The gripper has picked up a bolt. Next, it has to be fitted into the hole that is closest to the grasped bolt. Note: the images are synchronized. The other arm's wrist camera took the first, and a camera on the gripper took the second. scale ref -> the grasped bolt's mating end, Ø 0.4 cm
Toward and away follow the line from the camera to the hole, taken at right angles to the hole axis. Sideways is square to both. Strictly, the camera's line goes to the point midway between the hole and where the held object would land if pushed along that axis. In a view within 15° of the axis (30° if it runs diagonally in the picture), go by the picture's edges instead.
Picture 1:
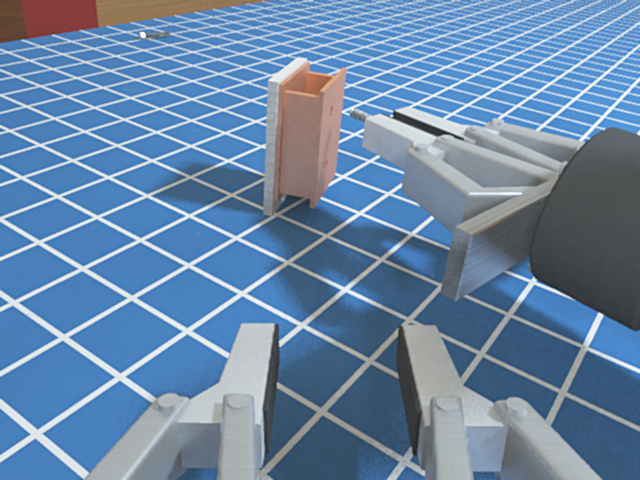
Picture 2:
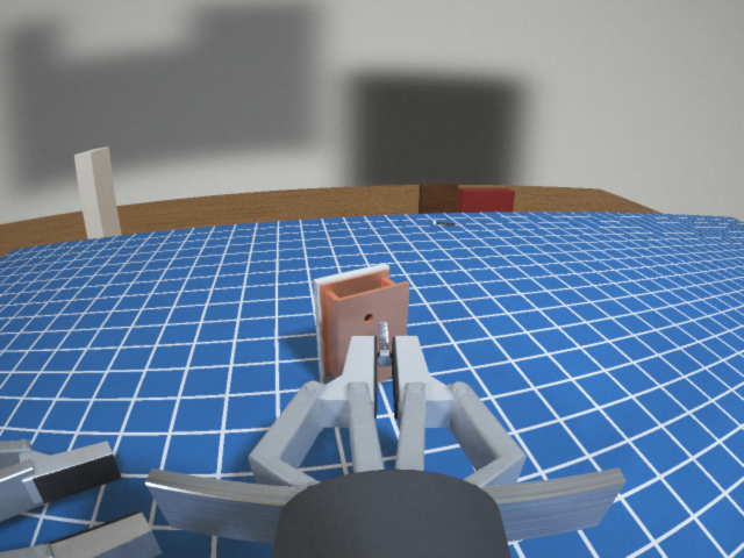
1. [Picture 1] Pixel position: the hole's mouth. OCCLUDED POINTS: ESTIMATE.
(331, 111)
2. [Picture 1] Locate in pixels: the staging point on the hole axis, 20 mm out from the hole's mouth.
(375, 119)
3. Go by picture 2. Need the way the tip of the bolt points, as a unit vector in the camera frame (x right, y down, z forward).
[0.01, -0.40, 0.91]
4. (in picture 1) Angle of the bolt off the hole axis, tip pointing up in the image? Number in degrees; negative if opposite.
9.8
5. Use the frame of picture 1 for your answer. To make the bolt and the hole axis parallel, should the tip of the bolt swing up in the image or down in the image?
down
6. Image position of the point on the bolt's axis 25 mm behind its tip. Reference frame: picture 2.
(384, 356)
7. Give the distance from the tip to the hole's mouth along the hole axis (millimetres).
9.1 mm
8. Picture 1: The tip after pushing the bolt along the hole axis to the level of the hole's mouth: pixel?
(332, 109)
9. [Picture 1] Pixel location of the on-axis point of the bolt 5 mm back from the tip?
(360, 116)
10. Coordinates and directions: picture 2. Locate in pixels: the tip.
(383, 325)
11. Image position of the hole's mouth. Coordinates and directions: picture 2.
(368, 318)
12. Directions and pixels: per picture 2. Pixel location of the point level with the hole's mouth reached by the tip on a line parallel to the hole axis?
(373, 316)
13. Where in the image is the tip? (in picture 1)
(352, 112)
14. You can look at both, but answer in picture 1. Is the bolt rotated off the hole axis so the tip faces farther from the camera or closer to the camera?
farther
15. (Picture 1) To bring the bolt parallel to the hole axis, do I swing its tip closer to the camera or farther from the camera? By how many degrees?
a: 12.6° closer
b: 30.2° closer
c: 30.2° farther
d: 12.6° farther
b
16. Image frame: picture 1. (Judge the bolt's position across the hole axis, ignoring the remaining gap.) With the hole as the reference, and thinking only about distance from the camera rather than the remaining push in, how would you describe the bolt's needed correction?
Closer to the camera
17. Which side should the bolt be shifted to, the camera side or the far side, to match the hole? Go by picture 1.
The camera side, 2.1 mm.
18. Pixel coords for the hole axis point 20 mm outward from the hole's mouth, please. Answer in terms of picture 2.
(392, 337)
